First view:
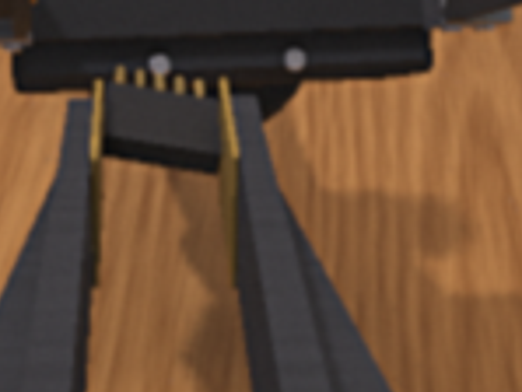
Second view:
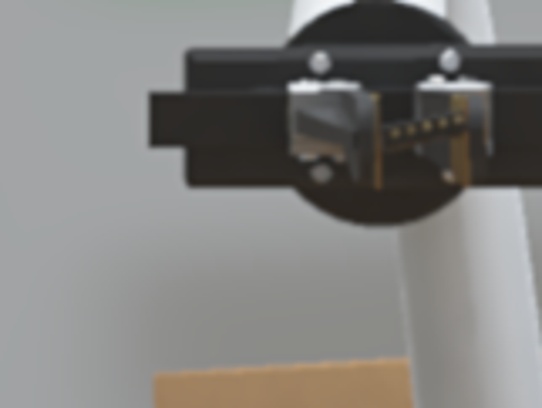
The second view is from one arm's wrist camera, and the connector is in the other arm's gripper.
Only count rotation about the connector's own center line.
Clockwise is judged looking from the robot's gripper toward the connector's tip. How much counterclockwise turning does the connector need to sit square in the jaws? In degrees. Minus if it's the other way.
11
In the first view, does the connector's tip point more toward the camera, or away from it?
Away
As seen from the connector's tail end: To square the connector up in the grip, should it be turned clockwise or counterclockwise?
Counterclockwise
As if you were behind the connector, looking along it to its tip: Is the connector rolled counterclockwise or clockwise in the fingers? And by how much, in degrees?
Clockwise, 11°
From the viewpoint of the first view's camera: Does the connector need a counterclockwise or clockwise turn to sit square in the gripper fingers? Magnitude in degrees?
Counterclockwise, 11°
